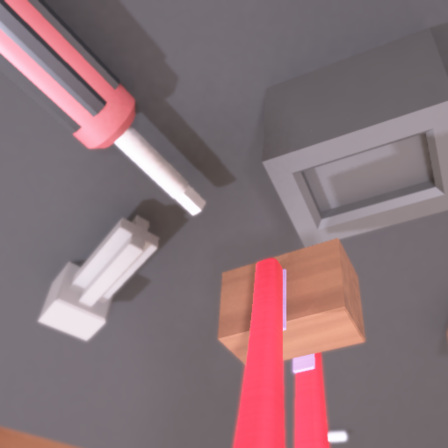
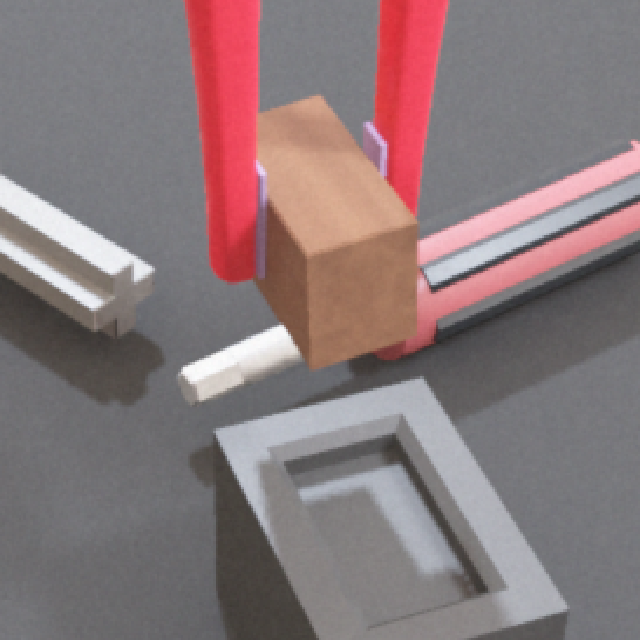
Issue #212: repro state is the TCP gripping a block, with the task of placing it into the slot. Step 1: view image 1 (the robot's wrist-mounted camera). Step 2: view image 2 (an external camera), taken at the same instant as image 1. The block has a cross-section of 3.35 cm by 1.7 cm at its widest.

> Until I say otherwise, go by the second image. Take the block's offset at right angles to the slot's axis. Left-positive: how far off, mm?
11.8 mm
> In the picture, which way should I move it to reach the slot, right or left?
right
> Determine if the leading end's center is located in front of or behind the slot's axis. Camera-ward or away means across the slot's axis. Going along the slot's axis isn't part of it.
behind
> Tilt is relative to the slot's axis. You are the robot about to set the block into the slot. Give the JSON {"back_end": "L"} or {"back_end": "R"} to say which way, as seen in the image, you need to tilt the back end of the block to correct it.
{"back_end": "R"}
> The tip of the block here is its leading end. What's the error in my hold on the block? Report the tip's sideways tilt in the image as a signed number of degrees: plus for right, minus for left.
3°
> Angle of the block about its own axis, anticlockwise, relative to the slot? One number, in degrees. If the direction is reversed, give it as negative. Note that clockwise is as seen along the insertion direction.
2
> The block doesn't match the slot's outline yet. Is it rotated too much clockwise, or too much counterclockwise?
It's rotated too much counterclockwise.
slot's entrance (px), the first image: (369, 184)
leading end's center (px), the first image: (290, 273)
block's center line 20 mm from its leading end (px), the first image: (292, 334)
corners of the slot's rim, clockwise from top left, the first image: (300, 176), (426, 137), (436, 191), (321, 223)
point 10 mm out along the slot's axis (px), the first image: (373, 206)
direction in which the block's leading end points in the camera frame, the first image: [-0.02, -0.83, 0.56]
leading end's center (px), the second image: (318, 287)
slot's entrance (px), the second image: (383, 515)
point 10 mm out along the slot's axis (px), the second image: (386, 469)
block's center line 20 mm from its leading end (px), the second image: (314, 182)
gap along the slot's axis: 25.7 mm
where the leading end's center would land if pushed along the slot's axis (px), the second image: (313, 410)
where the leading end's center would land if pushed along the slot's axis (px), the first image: (290, 211)
